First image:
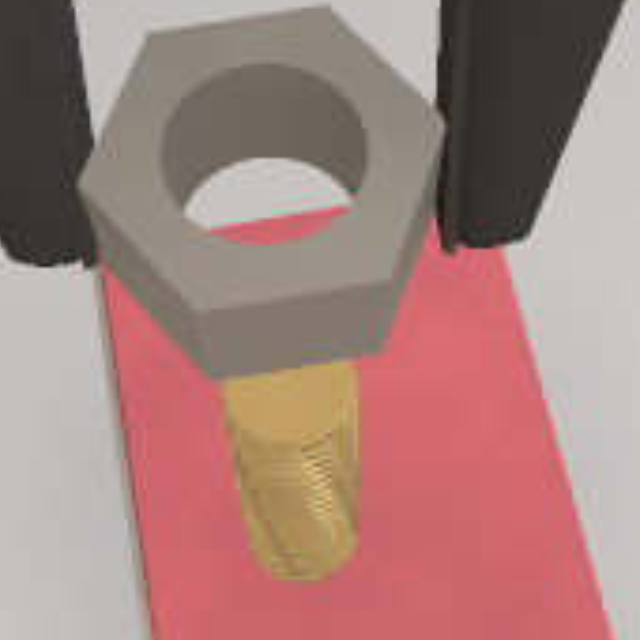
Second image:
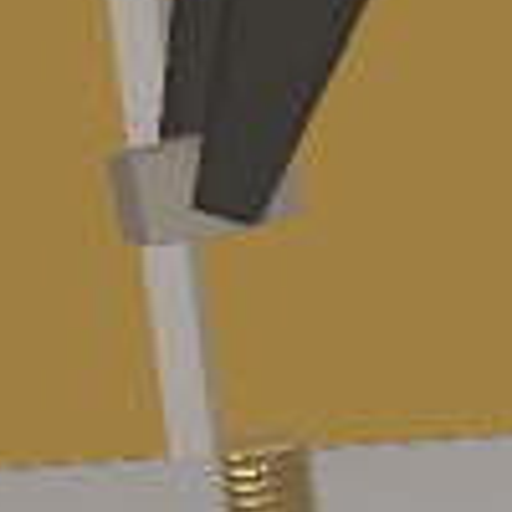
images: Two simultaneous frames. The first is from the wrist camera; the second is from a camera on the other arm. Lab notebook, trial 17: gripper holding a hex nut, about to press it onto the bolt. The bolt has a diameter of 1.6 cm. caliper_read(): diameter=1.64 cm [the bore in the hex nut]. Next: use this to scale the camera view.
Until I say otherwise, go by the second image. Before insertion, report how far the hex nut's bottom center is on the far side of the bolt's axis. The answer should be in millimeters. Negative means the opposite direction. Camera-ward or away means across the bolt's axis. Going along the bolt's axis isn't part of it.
0
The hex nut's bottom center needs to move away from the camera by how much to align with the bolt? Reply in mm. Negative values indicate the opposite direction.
0
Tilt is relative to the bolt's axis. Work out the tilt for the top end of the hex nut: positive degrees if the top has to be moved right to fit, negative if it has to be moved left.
+4°
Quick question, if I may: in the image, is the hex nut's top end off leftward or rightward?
It is off 4° leftward.
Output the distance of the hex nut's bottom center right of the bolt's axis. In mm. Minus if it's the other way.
-4
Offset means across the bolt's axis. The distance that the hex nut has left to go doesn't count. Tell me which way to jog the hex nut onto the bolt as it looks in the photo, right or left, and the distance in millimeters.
Right, 4 millimeters
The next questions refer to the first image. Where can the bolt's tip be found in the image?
(288, 383)
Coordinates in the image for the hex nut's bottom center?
(269, 238)
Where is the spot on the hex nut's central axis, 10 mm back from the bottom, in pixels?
(265, 176)
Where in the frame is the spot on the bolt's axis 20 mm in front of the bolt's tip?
(279, 289)
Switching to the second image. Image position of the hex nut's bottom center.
(212, 227)
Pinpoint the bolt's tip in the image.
(261, 440)
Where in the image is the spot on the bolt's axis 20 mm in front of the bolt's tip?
(246, 317)
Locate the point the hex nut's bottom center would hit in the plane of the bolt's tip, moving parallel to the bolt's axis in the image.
(239, 443)
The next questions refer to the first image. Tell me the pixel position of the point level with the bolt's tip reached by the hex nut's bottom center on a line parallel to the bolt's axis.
(287, 412)
